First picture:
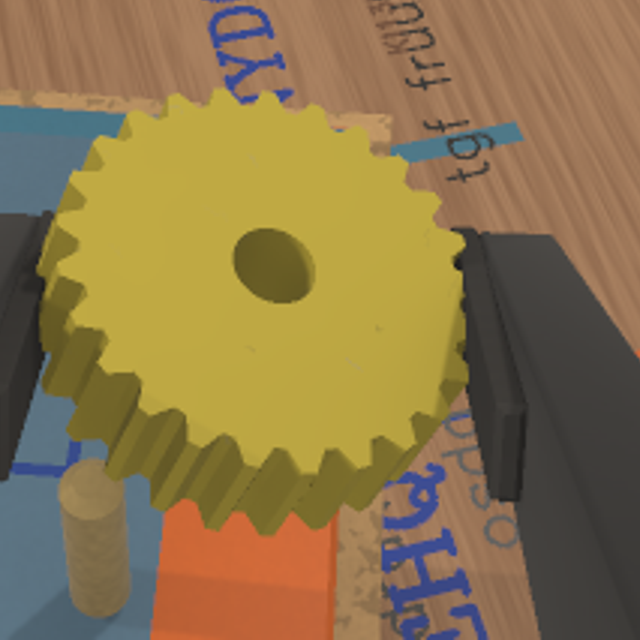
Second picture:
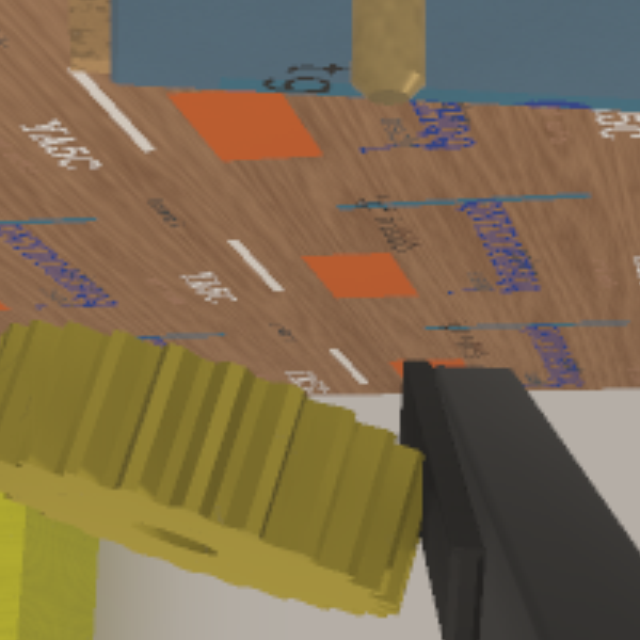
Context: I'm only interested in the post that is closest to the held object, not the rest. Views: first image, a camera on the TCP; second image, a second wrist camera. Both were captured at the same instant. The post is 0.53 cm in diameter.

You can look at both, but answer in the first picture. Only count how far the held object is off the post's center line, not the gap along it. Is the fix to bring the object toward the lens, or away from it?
Away from the lens, 1.0 mm.
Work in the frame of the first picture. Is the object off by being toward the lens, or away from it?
Toward the lens, 1.0 mm.
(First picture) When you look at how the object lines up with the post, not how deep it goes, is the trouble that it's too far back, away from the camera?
No
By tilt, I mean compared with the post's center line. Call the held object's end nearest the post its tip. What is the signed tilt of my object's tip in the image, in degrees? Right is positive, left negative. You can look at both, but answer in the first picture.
-16°
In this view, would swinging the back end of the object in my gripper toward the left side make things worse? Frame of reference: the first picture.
No
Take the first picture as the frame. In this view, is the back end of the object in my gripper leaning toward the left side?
No
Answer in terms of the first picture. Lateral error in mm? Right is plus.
11.3 mm
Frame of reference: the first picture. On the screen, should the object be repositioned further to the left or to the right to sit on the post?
It should be repositioned further to the left.
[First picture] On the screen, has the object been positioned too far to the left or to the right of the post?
It has been positioned too far to the right.
